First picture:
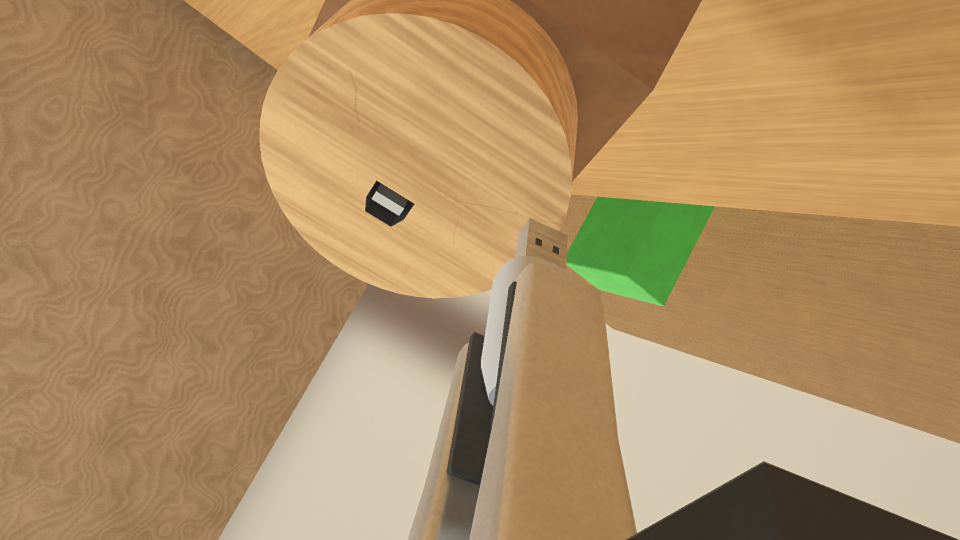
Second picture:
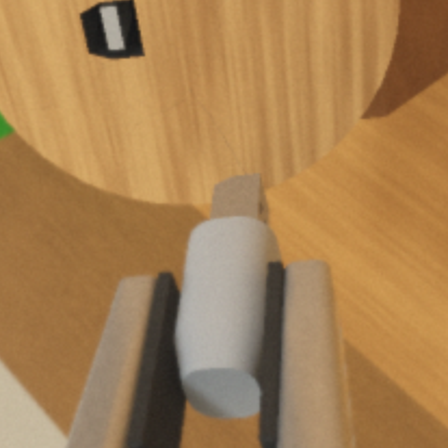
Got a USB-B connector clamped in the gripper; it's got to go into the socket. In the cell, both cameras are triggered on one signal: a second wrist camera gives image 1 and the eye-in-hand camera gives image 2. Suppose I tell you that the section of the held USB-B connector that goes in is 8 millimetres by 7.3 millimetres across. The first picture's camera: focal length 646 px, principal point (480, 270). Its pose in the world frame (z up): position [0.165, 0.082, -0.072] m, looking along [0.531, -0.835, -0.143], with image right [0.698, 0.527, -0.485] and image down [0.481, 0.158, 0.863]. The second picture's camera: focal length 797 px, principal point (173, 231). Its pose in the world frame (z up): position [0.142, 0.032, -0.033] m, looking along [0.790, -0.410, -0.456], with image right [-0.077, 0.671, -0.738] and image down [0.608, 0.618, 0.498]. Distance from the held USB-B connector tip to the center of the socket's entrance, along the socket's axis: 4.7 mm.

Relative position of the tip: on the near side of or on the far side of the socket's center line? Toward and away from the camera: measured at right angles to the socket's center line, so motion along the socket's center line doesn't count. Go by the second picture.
Far side

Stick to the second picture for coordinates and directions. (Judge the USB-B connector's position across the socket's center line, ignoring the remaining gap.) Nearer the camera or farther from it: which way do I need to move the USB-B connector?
Nearer the camera.

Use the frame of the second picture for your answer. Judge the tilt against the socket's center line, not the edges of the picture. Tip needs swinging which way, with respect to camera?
Away from the camera.

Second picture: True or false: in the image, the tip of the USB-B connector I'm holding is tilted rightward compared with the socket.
True

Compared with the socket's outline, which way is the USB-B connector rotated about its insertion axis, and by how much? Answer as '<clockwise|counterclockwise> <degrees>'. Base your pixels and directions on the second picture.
counterclockwise 6

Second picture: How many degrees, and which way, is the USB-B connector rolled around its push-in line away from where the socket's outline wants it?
6° counterclockwise.

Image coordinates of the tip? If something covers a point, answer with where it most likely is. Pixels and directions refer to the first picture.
(539, 238)

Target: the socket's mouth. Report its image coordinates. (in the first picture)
(386, 205)

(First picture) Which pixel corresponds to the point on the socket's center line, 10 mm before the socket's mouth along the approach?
(372, 234)

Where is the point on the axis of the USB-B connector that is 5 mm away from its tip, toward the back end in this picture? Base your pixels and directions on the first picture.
(537, 256)

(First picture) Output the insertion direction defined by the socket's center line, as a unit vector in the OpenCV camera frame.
[0.16, -0.61, 0.78]

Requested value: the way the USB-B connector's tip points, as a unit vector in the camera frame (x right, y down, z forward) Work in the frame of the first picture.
[0.12, -0.69, 0.71]

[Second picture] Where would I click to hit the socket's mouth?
(111, 31)

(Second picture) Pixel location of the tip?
(241, 194)

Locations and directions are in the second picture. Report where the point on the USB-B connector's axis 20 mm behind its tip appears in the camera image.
(232, 292)

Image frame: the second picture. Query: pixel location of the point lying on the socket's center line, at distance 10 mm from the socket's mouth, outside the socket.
(102, 63)

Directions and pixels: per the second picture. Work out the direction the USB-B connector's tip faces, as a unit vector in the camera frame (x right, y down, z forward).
[0.12, -0.69, 0.71]

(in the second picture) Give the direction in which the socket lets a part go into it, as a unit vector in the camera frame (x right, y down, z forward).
[0.06, -0.62, 0.78]

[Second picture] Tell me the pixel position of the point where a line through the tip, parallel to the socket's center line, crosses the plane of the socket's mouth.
(241, 177)

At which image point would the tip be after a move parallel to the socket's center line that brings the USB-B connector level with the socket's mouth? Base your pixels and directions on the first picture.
(541, 224)

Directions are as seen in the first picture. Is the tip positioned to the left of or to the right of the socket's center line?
Right

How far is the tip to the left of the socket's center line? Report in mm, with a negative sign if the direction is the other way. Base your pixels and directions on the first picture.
-30
